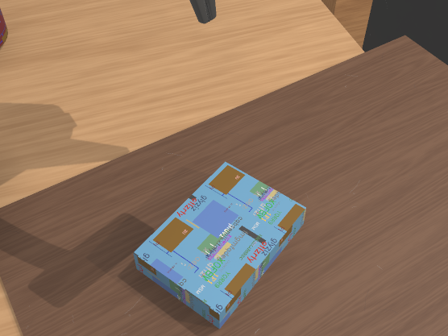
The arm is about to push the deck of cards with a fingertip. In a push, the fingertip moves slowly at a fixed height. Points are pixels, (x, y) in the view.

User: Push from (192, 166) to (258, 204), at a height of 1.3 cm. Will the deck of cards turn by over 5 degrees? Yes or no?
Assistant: Yes
